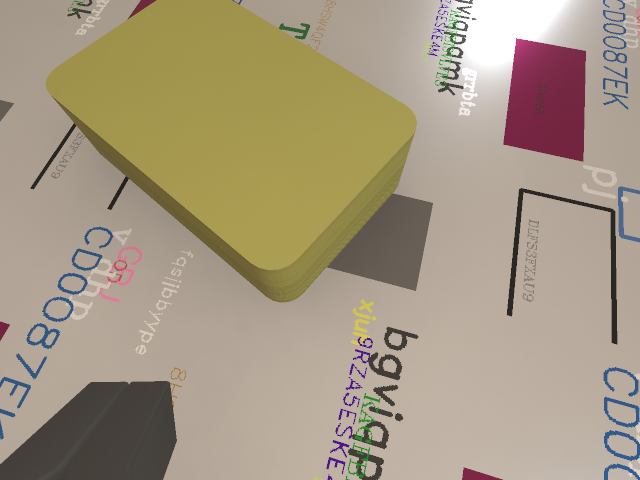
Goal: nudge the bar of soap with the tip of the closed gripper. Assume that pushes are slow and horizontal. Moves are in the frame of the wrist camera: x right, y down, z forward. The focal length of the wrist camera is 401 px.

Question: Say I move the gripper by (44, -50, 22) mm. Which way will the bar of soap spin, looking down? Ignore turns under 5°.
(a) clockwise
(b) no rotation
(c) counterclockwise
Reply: c
